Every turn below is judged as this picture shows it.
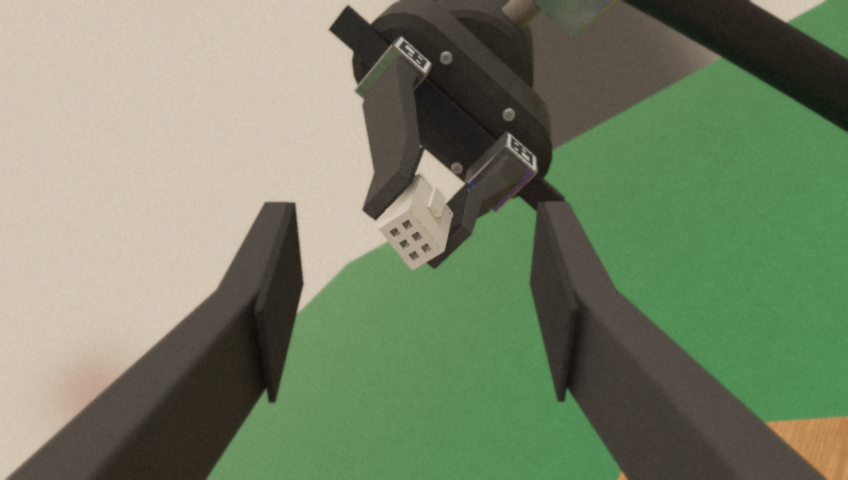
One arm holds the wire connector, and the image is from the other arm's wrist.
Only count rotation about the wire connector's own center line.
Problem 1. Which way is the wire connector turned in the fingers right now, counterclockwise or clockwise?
clockwise
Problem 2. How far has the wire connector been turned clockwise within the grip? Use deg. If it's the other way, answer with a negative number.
12
